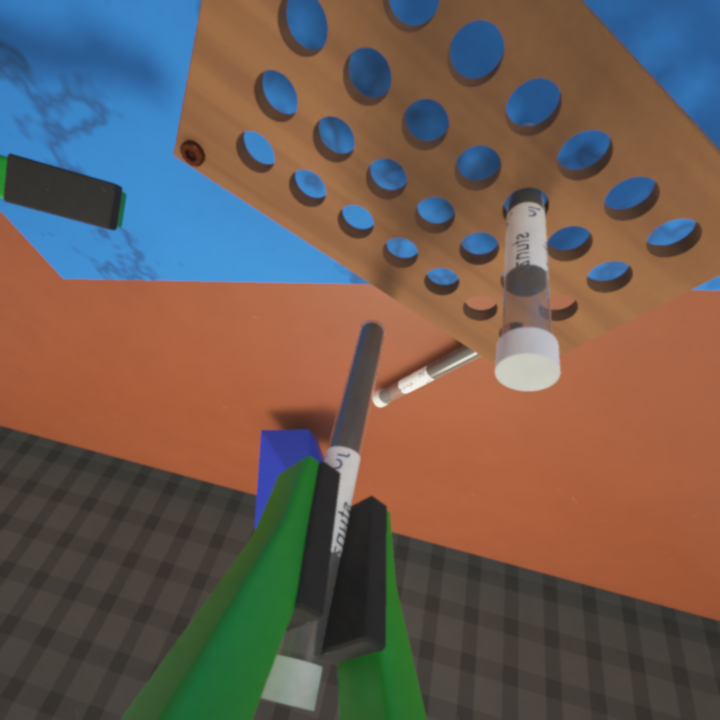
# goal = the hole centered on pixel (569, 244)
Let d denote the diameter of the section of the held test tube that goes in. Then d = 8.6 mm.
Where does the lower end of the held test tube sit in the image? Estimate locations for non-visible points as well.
x=373, y=328
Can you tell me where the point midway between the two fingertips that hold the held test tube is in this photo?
x=336, y=495
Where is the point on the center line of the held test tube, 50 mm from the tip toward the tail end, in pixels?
x=340, y=466
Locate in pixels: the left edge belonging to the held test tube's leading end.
x=361, y=327
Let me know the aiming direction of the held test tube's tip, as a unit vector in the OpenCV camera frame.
[0.18, -0.73, 0.66]
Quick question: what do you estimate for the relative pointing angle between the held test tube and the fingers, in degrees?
14 degrees
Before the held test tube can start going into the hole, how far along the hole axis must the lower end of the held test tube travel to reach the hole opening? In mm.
12 mm
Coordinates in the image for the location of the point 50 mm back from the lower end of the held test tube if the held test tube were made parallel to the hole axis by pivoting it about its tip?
x=329, y=469
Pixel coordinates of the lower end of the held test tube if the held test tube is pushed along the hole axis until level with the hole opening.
x=380, y=304
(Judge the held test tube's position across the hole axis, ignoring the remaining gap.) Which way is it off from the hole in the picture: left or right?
Left
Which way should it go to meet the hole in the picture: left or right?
Right
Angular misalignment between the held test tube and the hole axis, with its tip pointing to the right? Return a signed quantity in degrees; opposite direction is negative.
-4
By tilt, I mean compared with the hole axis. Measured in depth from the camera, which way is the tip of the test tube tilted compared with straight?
Away from the camera
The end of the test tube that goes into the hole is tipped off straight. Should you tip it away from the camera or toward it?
toward
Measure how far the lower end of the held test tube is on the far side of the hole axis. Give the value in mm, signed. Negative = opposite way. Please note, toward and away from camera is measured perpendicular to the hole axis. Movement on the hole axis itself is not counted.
29
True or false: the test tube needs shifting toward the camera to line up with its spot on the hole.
True
